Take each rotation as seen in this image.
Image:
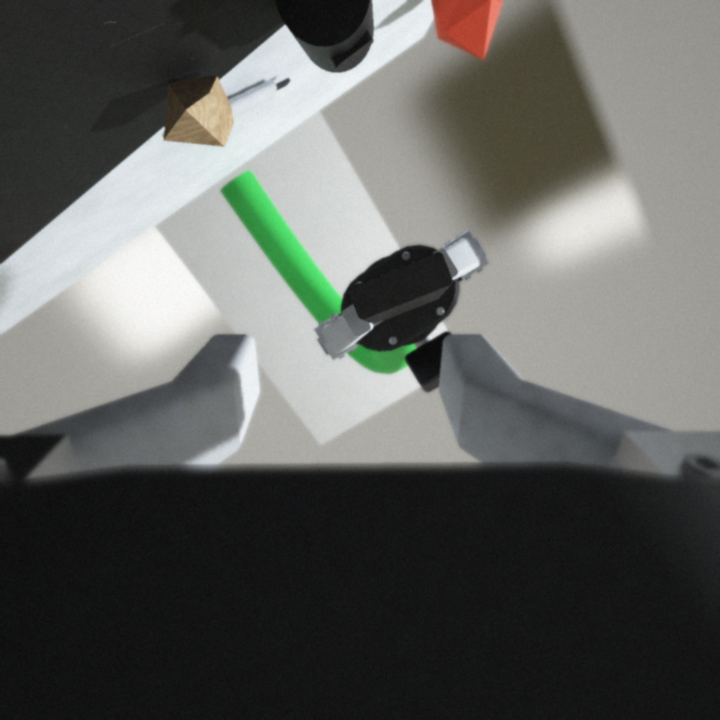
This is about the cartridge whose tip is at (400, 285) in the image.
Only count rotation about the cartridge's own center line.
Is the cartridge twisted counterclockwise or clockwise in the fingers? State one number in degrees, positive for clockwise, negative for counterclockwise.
11
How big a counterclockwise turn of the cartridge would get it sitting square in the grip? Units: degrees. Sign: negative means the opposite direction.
11
